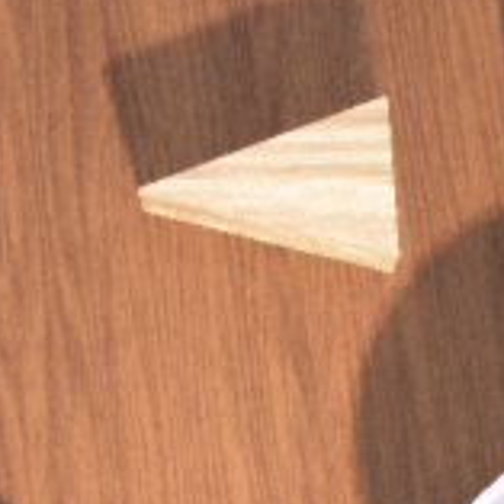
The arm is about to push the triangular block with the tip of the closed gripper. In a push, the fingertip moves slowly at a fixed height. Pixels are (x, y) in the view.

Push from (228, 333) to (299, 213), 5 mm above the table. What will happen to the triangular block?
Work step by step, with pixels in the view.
In the view, it goes mostly up.
The center of mass is at (306, 190). Projected to the push's height, it's at (305, 198).
The push's line passes through the center of mass.
Pushing up, through the center of mass, slides it with almost no turn.
Answer: It slides along with almost no turn.
